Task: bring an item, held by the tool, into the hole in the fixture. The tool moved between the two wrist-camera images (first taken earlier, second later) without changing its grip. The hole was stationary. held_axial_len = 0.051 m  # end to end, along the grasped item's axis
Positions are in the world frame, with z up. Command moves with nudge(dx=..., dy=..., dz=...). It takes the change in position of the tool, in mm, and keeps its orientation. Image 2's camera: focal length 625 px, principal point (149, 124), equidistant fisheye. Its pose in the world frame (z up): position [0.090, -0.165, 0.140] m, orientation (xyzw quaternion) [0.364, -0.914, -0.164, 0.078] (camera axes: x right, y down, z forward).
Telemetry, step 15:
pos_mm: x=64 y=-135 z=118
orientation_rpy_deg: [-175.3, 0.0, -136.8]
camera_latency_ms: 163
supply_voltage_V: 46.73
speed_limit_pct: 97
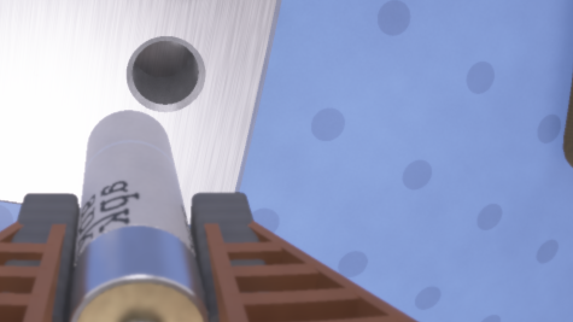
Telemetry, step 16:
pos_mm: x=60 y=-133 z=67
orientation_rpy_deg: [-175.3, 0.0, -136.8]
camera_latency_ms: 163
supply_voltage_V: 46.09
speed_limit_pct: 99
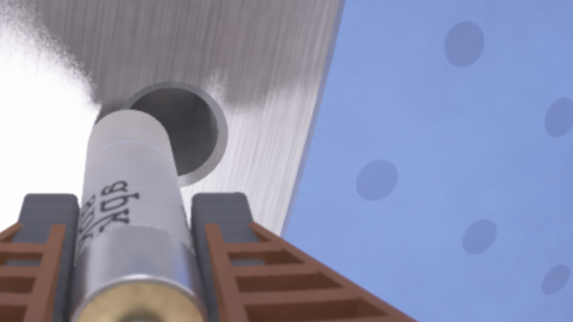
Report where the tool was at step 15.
x=64 y=-135 z=118
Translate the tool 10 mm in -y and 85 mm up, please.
nudge(dx=0, dy=-10, dz=85)
